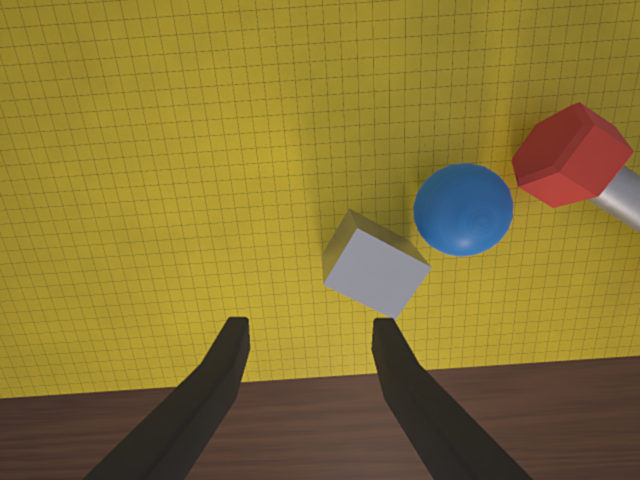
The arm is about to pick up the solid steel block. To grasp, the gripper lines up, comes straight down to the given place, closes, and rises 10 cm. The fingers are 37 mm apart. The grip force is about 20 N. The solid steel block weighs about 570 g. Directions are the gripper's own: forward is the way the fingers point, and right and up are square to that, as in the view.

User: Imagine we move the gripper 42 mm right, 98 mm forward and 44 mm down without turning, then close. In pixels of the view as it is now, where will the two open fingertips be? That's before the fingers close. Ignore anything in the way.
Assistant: [350, 304] and [411, 304]

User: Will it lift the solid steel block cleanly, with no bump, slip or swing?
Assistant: No
